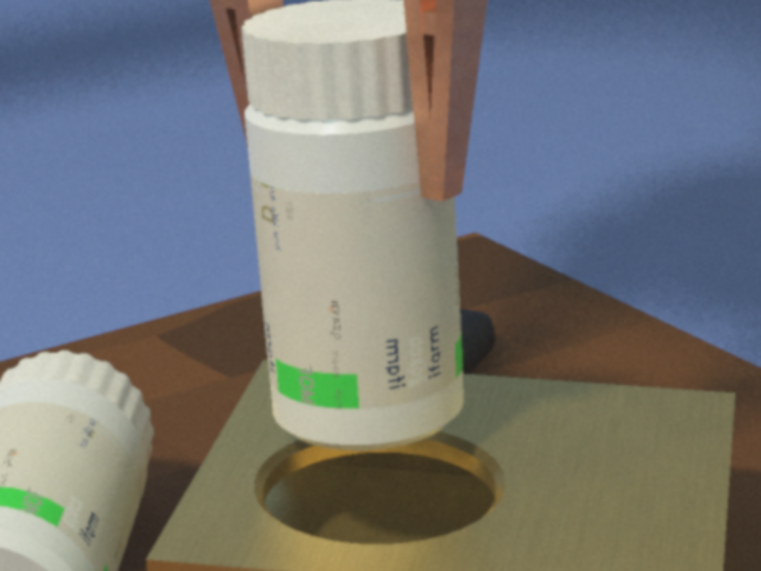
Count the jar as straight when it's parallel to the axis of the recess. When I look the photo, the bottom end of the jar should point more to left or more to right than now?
left
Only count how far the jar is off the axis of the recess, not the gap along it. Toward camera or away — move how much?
15.4 mm toward the camera.
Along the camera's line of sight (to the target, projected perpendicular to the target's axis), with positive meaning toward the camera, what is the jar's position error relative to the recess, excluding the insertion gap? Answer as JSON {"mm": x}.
{"mm": -15.4}
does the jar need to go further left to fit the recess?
no
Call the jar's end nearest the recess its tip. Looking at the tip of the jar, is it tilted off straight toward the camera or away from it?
Toward
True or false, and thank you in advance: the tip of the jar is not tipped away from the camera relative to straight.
True
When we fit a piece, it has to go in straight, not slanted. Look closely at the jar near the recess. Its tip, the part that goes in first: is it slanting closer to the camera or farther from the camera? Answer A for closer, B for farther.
A
